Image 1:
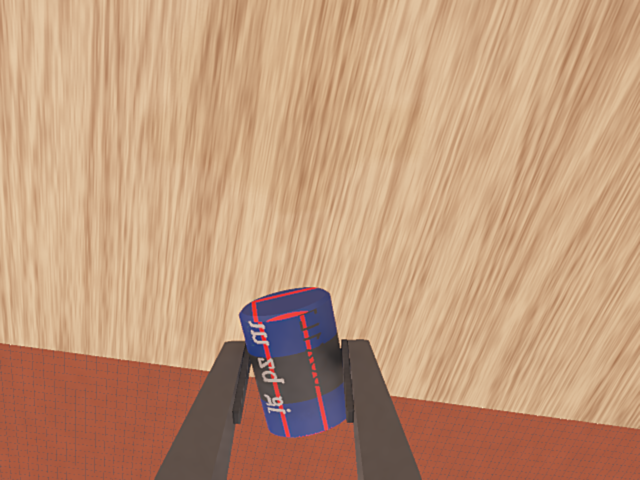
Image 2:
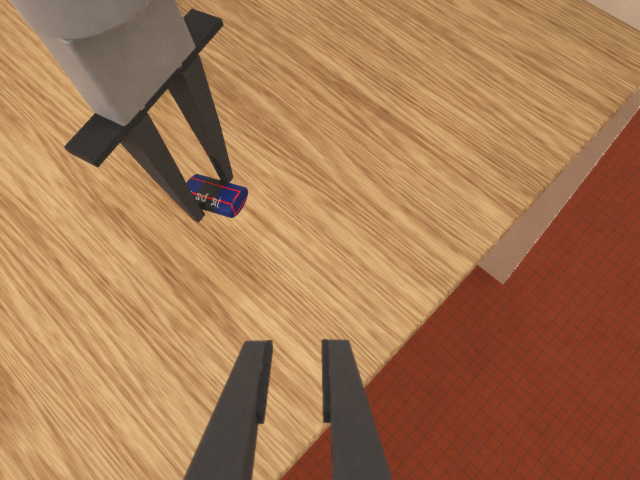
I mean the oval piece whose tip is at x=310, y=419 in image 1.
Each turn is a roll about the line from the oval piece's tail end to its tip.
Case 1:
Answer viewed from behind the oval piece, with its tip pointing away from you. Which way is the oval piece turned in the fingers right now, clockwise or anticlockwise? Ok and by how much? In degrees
9° anticlockwise
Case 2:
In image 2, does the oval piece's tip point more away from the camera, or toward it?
Toward
